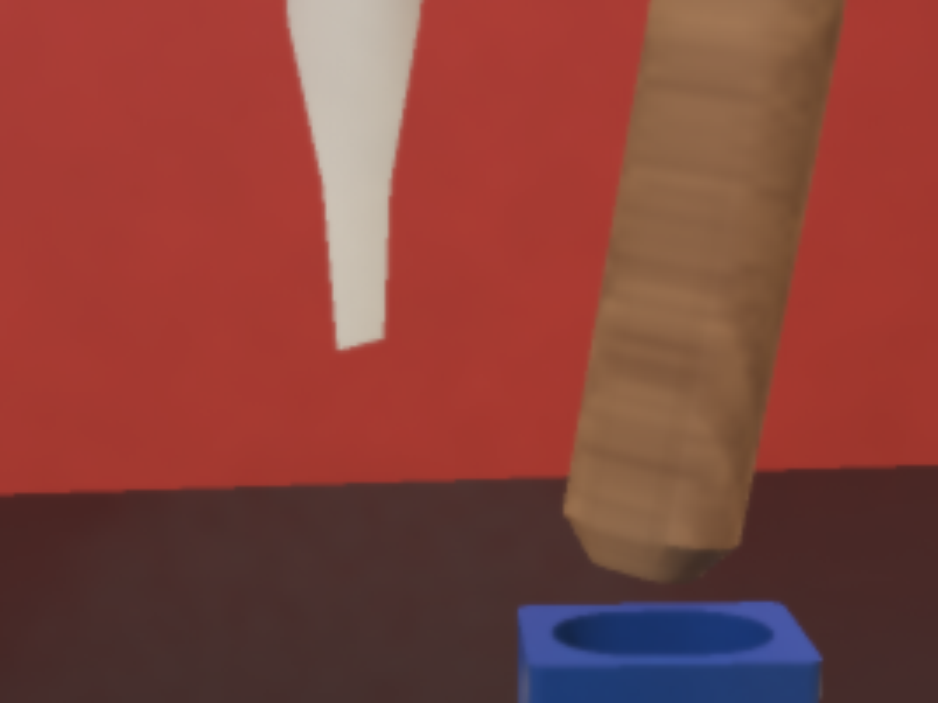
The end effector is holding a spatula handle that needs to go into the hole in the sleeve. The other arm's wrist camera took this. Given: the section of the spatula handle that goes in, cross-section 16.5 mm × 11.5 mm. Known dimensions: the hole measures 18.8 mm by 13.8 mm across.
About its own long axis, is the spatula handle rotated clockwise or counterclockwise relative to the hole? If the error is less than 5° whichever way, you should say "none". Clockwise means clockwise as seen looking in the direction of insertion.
Clockwise
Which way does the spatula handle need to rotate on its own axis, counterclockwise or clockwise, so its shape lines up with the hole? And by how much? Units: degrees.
35° counterclockwise
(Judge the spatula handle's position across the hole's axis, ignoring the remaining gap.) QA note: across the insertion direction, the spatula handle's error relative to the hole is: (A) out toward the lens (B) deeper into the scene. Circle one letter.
B
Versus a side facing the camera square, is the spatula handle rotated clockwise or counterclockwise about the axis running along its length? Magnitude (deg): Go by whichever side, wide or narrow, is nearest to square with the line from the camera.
26° clockwise
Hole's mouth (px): (662, 632)
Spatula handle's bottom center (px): (642, 568)
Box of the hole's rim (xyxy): [551, 610, 773, 656]
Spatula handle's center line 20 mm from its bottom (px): (683, 348)
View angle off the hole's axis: 74°
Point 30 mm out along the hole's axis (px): (670, 272)
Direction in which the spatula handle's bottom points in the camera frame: [-0.15, 0.95, 0.27]
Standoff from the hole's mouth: 2.7 mm
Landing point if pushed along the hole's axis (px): (642, 597)
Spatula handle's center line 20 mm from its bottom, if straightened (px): (646, 345)
